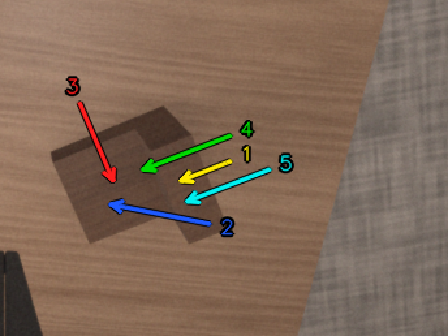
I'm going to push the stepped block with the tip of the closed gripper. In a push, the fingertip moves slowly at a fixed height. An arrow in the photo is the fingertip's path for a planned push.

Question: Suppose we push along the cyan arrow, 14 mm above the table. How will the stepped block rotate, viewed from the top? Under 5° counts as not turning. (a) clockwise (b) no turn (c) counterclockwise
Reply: a
